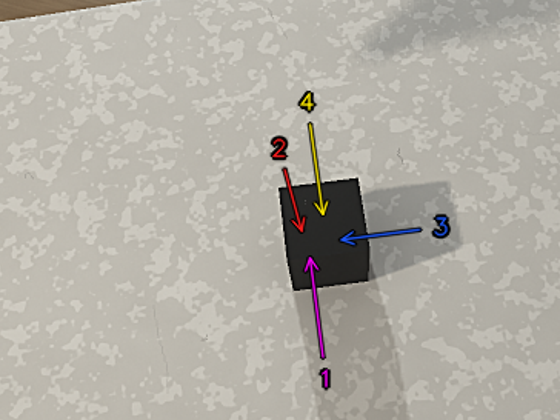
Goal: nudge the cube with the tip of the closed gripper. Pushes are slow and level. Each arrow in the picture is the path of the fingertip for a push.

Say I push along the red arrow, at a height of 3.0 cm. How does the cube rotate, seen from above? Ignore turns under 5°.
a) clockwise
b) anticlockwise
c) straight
b
